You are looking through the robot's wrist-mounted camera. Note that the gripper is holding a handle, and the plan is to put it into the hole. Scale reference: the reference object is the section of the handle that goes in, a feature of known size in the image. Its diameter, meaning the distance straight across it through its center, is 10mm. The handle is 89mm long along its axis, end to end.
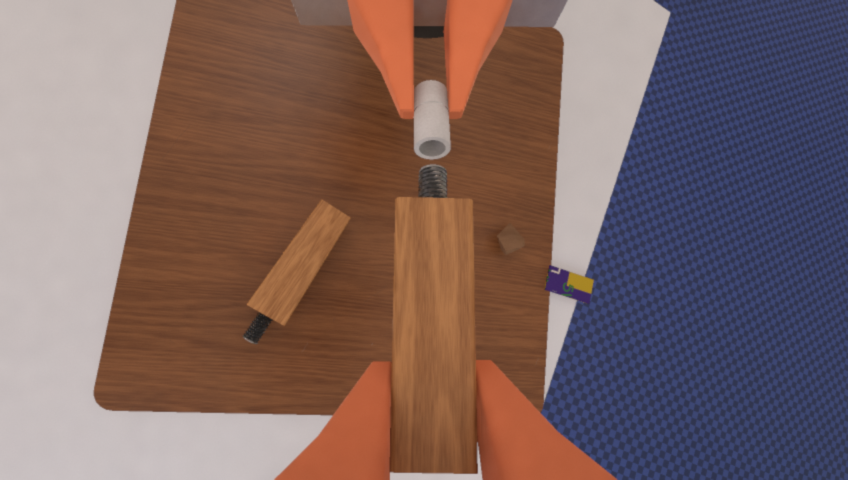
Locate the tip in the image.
[432, 171]
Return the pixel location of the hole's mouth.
[432, 148]
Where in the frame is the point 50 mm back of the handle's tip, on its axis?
[432, 315]
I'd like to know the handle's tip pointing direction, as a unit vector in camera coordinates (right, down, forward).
[0.02, -0.90, 0.43]
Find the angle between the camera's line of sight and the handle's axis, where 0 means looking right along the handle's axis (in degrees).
56.6°
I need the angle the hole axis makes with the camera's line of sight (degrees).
52.9°
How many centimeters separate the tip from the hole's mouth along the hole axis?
2.50 cm
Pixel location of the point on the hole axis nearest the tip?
[434, 200]
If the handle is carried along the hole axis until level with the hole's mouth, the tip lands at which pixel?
[430, 115]
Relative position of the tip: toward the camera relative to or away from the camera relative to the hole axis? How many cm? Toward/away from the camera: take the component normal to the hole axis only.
toward, 2.00 cm
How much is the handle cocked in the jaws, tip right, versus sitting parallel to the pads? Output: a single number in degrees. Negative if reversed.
1.8
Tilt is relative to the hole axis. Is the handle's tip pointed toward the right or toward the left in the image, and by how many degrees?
Toward the right, 1.8°
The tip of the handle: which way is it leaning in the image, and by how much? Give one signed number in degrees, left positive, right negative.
-1.8°
